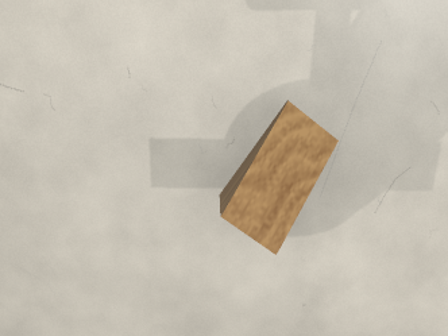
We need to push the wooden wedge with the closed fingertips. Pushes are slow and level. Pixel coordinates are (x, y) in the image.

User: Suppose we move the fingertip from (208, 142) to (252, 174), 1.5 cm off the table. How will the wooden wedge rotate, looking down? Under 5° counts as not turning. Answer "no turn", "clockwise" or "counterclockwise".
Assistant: no turn
